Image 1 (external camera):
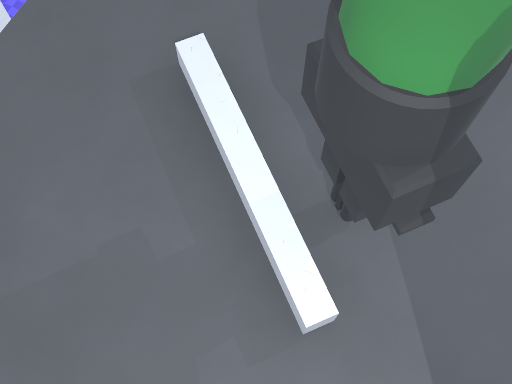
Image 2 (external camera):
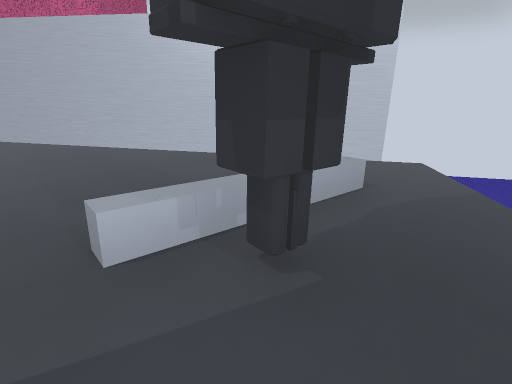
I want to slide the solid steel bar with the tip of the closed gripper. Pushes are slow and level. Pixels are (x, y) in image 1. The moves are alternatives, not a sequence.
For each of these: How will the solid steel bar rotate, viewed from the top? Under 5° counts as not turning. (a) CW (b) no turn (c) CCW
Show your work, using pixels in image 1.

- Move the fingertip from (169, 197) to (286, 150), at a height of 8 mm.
Center of mass: (249, 173)
Looking along the push, its line passes 8 mm left of the center of mass.
Pushing on the left turns it clockwise.
Answer: a

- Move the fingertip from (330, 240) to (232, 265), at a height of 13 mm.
Center of mass: (249, 173)
Looking along the push, its line passes 60 mm left of the center of mass.
Pushing on the left turns it clockwise.
Answer: a
